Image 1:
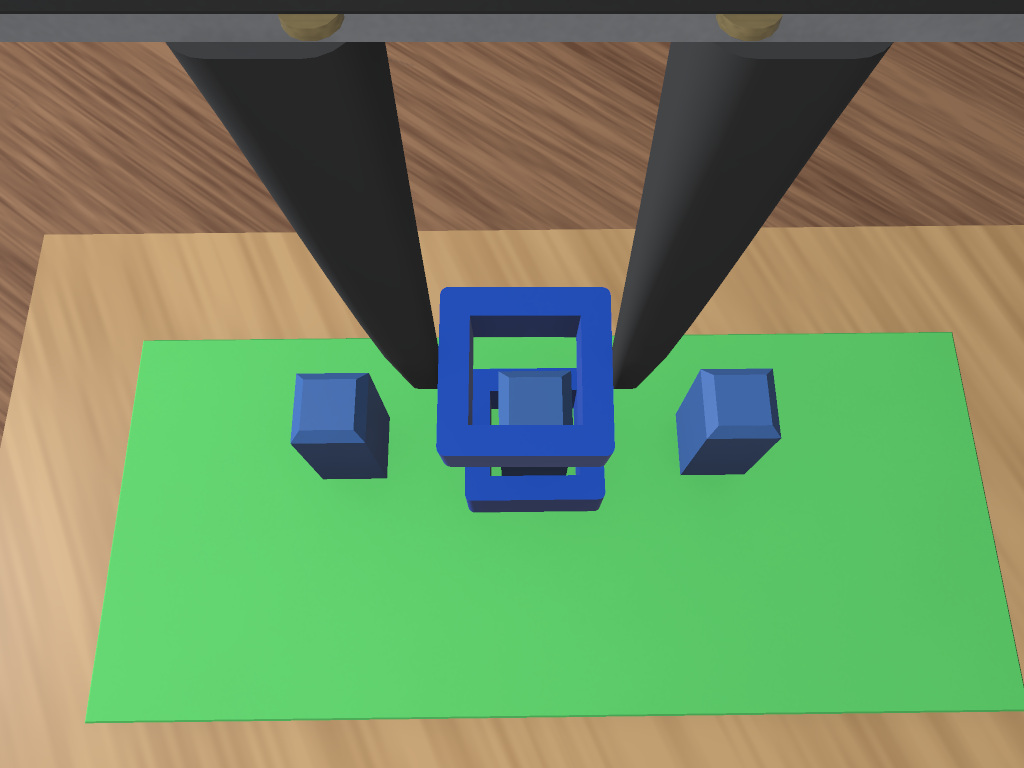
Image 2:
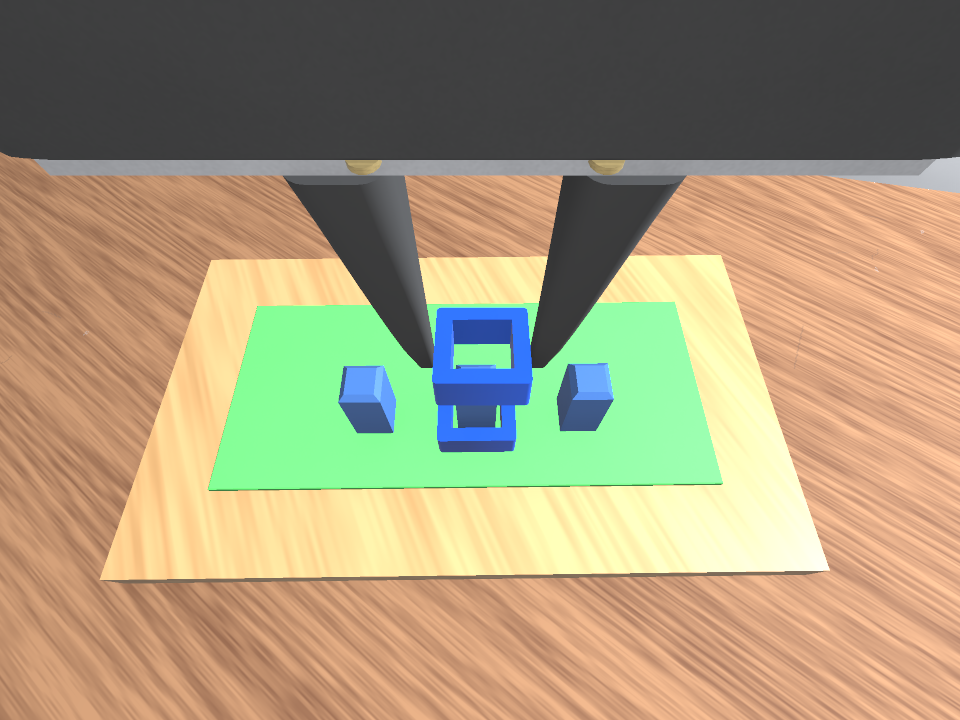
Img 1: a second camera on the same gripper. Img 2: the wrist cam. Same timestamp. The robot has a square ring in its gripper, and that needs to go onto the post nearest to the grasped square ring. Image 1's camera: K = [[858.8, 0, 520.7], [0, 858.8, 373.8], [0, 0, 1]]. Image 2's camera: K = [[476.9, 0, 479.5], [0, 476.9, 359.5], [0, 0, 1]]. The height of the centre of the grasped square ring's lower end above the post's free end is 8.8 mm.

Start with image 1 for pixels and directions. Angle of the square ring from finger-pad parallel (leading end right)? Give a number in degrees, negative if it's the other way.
0
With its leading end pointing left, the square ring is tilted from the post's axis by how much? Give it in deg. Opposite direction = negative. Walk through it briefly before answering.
Leading end at [524, 387]
10 mm back along its center line: [525, 373]
If it were straight, that would be at [525, 367]
The difference has a component of 0.3 px right
At about 5.88 px/mm, that's 0.3 / 5.88 = 0.1 mm
Its rear end leans asin(0.1 / 10) = 1° that way, so its leading end points left
=> 1
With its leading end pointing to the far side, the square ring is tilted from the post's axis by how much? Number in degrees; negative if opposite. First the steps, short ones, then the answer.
If it were straight, the square ring would be seen about 20° from end-on
It's seen about 14° from end-on
Its rear end leans 20 - 14 = 6° to the near side, so its leading end points to the far side
=> 6
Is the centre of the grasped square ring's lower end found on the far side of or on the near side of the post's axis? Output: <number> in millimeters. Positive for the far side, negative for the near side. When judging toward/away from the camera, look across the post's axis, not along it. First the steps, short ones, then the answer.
Image 1: leading end at [524, 387], post at [535, 402]
Image 2: leading end at [482, 367], post at [476, 379]
Let g be the gap along the axis, d the offset away from image 1's camera, and s the offset to the right in image 1
s ≈ -2.1 mm
In image 1 it looks 2.6 mm out along the axis: 0.32 g + 0.95 d + 0.02 s = 2.6
In image 2 it looks 4.1 mm out along the axis: 0.46 g - 0.89 d + 0.05 s = 4.1
Solving: g = 8.8 mm, d = -0.2 mm
=> -0.2
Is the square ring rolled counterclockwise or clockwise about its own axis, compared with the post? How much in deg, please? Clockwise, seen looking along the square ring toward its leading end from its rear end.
clockwise, 1 degree
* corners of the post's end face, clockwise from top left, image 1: [508, 377], [561, 376], [563, 427], [509, 428]
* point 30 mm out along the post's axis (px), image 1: [538, 341]
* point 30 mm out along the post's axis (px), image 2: [475, 331]
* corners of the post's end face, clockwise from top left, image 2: [461, 366], [490, 366], [491, 393], [460, 393]
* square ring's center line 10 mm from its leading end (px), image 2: [482, 348]
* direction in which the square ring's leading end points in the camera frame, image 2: [0.00, 0.59, 0.81]
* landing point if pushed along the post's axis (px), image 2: [482, 379]
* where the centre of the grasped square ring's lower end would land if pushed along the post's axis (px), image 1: [524, 402]
